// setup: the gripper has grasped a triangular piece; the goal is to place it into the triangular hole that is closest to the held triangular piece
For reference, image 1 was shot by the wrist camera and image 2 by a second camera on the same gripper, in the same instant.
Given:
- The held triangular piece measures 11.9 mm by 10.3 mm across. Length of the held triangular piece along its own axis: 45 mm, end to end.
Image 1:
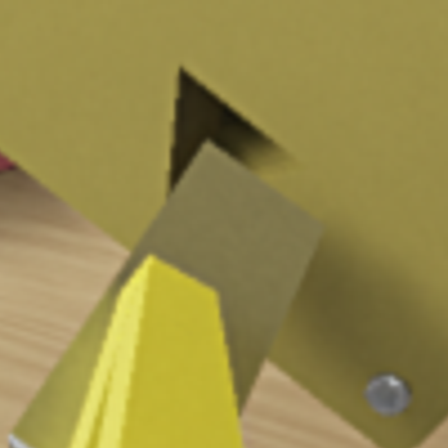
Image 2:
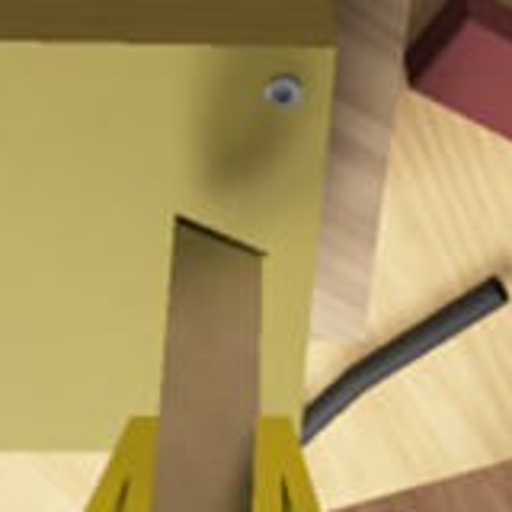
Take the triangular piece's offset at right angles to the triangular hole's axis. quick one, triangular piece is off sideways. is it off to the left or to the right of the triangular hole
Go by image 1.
to the right
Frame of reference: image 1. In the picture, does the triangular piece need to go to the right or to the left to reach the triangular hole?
It needs to go to the left.
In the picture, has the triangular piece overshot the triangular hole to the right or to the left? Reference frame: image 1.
It has overshot to the right.
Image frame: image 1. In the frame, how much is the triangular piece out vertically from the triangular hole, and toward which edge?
2.7 mm, toward the bottom edge
